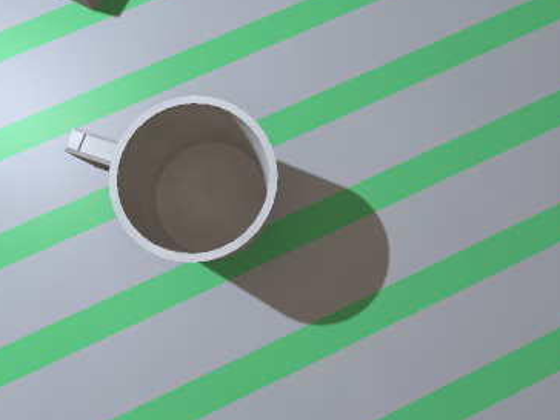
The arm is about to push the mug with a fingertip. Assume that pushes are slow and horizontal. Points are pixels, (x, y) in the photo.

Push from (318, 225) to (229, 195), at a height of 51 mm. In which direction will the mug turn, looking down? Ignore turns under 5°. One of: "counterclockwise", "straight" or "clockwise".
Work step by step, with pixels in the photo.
In the photo, it goes mostly left.
The center of mass is at (194, 186). Projected to the push's height, it's at (188, 181).
The push's line passes through the center of mass.
Pushing left, through the center of mass, slides it with almost no turn.
Answer: straight
